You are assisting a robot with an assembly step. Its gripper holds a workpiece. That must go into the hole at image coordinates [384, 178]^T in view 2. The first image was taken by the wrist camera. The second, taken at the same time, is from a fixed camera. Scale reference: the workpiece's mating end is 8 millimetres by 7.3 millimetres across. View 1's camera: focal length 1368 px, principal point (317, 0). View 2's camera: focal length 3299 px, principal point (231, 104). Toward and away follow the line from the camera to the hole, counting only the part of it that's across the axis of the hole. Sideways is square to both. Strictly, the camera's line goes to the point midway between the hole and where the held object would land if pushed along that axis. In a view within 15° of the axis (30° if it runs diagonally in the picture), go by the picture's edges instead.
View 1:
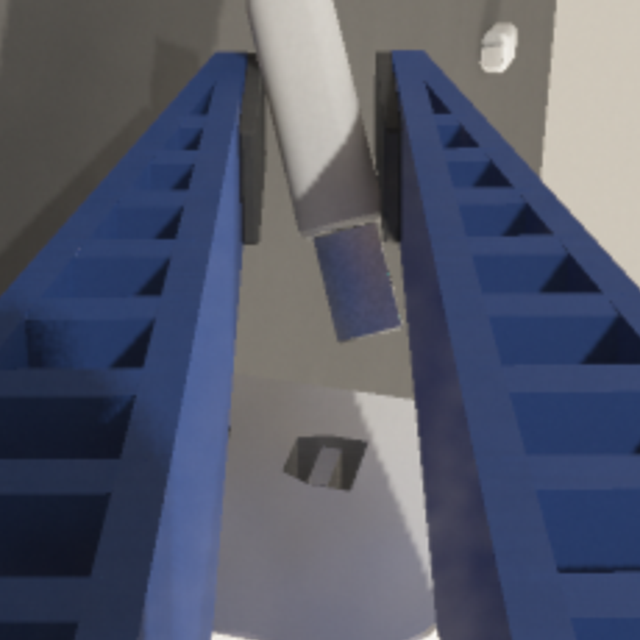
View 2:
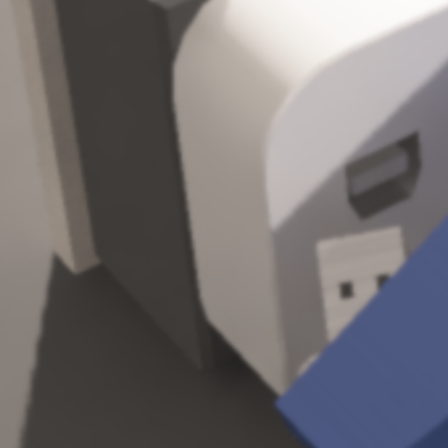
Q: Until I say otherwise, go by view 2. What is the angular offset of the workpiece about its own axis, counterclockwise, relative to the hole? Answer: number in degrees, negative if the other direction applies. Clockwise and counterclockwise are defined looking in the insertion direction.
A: 15
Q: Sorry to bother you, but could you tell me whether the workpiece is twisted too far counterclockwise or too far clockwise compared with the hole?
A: Counterclockwise
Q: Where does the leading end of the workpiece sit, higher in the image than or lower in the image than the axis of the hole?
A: Lower
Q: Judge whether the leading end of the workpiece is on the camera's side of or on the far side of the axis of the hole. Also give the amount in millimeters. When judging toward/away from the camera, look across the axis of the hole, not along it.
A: 7.1 mm to the camera's side
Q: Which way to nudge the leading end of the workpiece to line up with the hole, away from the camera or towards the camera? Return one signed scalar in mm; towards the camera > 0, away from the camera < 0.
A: -7.1
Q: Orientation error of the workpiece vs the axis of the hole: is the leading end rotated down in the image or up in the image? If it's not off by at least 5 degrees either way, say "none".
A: Up
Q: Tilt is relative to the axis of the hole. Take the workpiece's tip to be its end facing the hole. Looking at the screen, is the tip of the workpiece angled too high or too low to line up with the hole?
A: Too high
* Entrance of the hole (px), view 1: (324, 460)
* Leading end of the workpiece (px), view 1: (371, 335)
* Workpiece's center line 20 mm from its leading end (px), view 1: (328, 161)
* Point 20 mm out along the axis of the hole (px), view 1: (323, 299)
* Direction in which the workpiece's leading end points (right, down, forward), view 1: [0.24, 0.95, -0.21]
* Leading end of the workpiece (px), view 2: (365, 249)
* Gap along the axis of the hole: 10.6 mm
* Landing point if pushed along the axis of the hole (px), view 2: (305, 191)
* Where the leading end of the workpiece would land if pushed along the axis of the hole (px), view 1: (370, 415)
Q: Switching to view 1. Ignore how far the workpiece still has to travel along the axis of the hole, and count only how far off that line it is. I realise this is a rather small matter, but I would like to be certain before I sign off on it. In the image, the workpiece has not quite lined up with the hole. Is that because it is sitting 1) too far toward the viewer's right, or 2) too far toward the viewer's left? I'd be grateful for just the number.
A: 1
